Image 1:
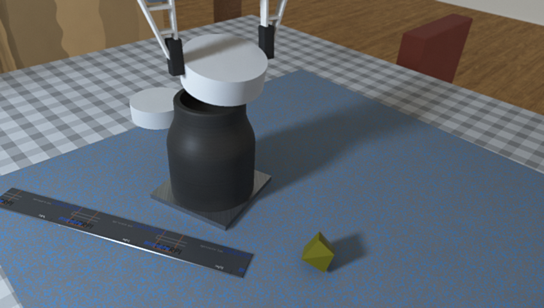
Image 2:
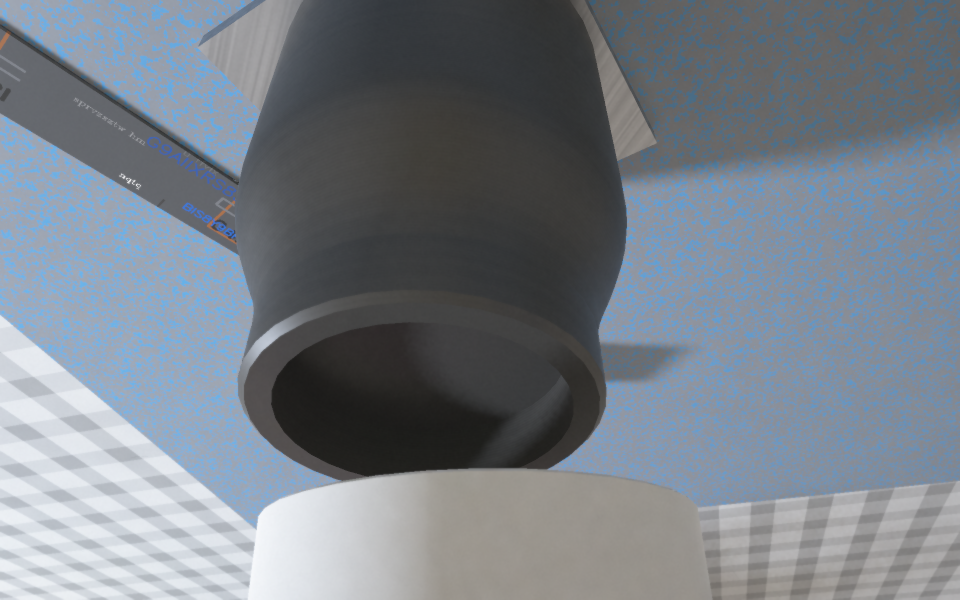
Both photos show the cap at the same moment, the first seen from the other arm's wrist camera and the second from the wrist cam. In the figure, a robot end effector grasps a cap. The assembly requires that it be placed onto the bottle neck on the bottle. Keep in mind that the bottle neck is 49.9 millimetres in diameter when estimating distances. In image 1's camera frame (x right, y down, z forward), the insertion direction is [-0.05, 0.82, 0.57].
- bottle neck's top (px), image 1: [210, 97]
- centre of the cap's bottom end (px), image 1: [222, 80]
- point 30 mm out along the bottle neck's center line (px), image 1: [208, 55]
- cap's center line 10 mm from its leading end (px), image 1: [224, 67]
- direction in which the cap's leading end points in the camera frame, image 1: [-0.17, 0.70, 0.70]
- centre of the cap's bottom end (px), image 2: [479, 524]
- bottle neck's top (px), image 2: [424, 416]
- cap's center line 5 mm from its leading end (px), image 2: [479, 565]
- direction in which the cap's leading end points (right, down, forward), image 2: [-0.02, -0.88, 0.47]
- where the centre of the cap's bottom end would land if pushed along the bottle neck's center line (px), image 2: [478, 433]
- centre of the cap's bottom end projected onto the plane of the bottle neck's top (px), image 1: [222, 98]
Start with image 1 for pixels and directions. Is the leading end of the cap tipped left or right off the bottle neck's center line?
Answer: left
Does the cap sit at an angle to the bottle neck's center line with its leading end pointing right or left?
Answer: left
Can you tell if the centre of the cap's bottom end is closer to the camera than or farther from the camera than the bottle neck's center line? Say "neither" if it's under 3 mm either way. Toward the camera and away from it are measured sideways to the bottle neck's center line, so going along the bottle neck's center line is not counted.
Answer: neither
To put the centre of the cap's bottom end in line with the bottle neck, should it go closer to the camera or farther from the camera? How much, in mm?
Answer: 1.4 mm farther
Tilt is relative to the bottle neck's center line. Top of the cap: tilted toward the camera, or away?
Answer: Toward
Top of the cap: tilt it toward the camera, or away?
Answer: Away
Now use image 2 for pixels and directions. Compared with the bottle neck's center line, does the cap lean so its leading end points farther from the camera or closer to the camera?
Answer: closer
